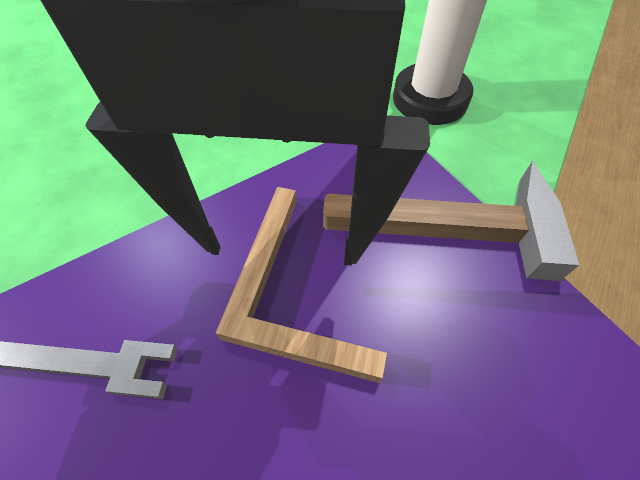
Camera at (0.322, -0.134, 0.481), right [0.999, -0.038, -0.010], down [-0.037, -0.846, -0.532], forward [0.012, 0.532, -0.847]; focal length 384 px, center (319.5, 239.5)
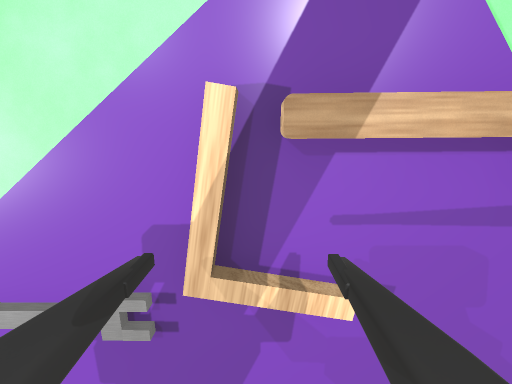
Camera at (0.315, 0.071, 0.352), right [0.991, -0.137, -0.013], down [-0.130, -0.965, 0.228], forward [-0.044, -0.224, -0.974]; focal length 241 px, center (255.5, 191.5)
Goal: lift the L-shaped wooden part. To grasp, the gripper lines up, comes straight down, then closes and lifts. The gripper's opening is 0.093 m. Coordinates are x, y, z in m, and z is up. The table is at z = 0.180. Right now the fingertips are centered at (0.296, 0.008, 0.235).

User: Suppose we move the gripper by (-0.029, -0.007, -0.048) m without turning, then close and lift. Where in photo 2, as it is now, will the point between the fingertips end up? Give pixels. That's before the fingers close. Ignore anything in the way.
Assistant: (207, 240)

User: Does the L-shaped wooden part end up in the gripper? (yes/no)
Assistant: yes
